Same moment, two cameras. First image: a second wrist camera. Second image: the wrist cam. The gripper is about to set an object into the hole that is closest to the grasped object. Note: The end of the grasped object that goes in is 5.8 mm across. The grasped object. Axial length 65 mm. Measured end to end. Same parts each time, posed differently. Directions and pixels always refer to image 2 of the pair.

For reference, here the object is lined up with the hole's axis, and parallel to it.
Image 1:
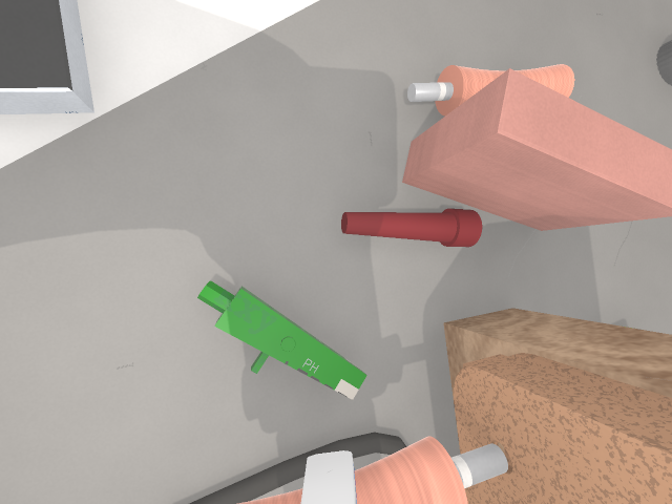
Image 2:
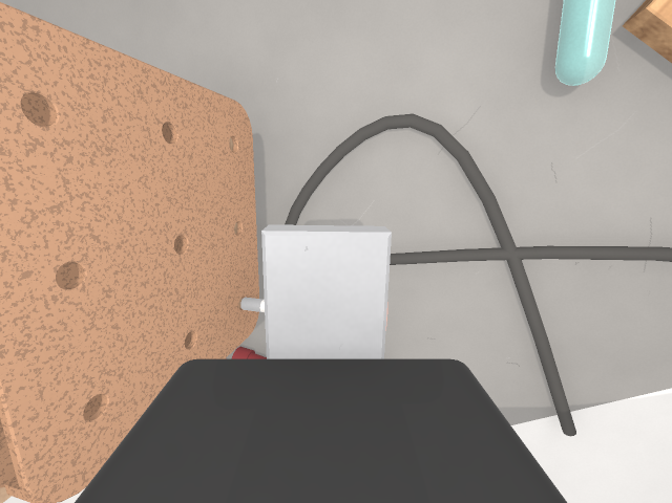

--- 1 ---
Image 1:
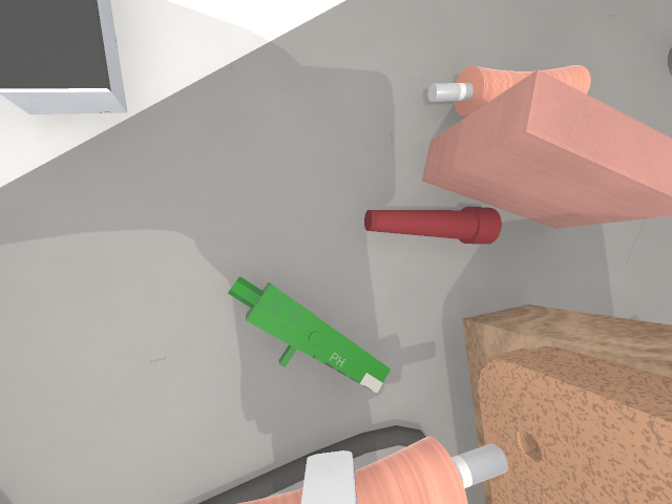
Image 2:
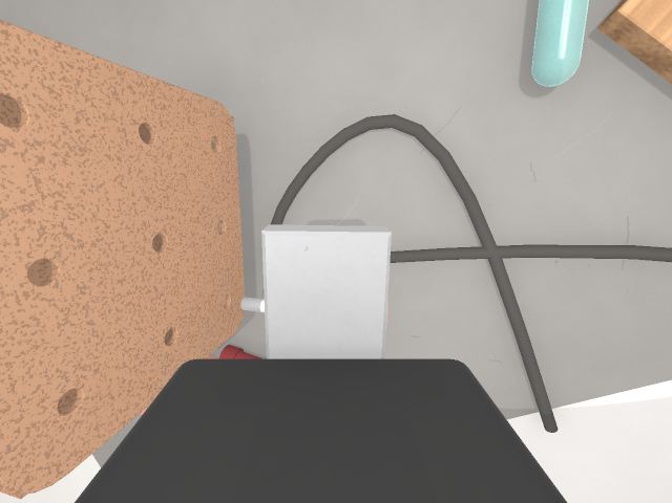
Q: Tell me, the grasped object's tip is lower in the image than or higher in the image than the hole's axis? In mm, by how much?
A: 0.0 mm

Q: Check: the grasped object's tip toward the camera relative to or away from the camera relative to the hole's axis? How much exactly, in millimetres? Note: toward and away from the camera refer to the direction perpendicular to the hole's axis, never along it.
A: 0.0 mm
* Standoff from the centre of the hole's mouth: 8.9 mm

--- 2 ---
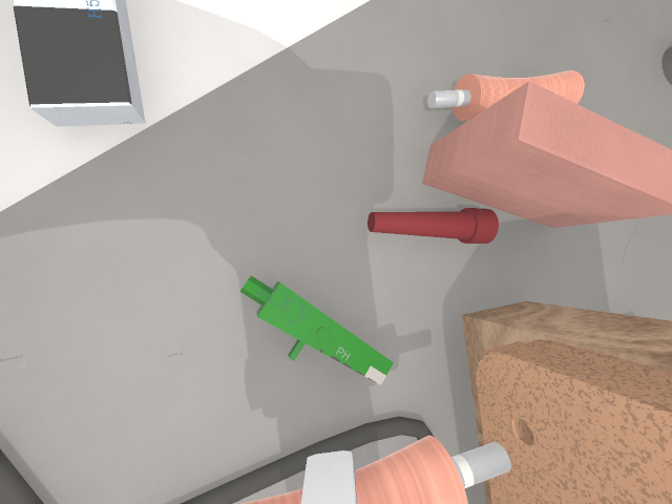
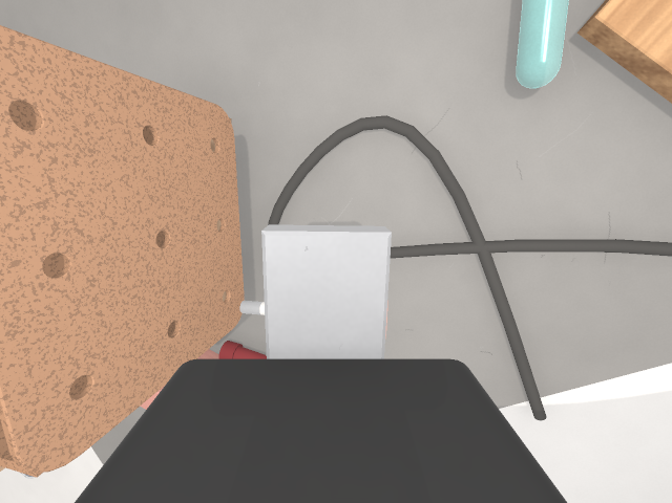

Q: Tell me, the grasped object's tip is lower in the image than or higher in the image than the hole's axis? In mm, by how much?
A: 3.8 mm lower

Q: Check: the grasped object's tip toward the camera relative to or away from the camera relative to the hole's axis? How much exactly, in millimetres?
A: 5.2 mm toward
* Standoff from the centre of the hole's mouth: 12.4 mm

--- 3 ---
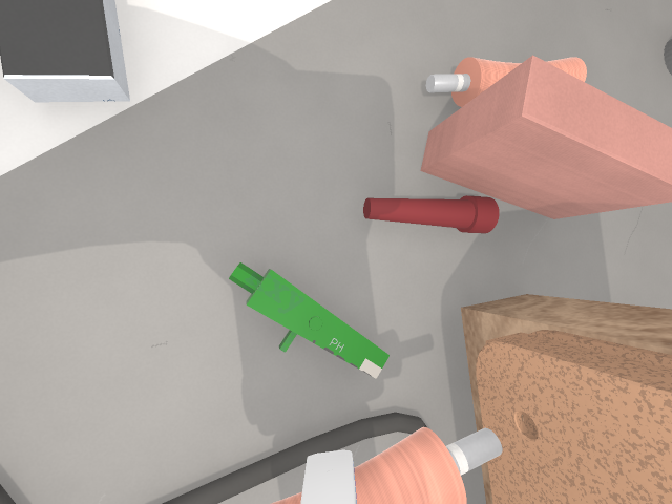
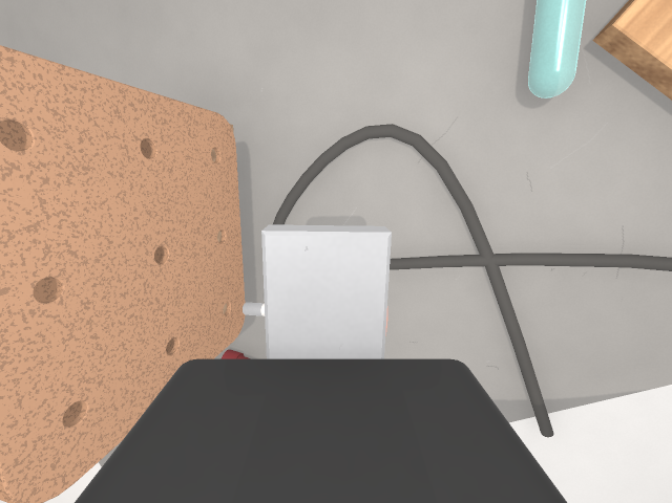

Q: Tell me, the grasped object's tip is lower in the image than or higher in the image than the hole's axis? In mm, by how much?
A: 1.3 mm higher
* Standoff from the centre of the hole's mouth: 9.6 mm

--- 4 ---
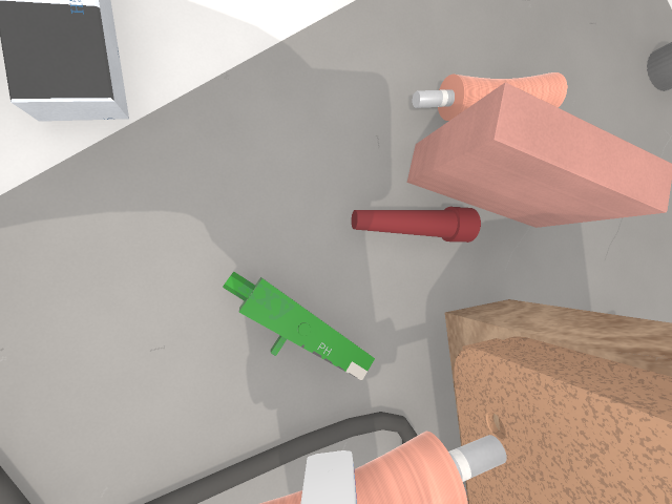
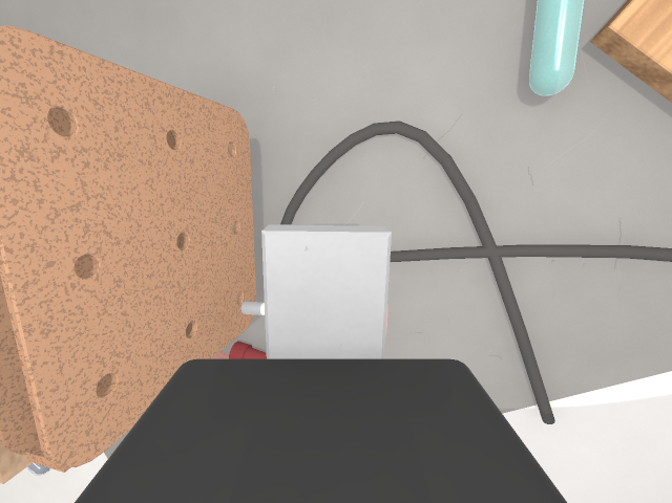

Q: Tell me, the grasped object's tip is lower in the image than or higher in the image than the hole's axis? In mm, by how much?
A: 4.3 mm lower

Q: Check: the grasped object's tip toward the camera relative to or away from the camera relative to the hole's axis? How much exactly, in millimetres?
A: 7.1 mm toward
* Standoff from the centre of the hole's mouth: 7.1 mm

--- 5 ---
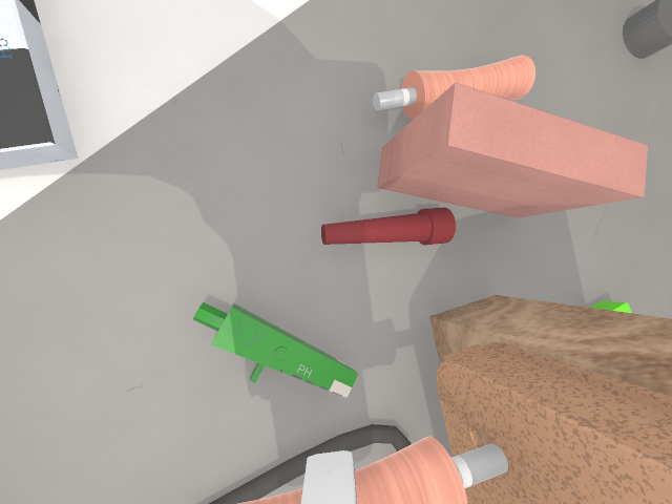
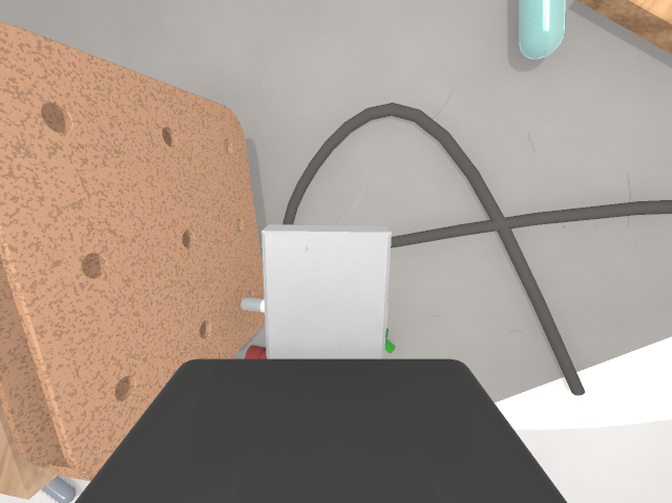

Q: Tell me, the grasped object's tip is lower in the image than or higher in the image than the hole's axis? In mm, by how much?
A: 3.0 mm lower

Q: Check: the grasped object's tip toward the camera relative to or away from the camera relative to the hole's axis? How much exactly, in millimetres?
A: 6.9 mm toward
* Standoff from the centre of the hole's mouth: 0.7 mm
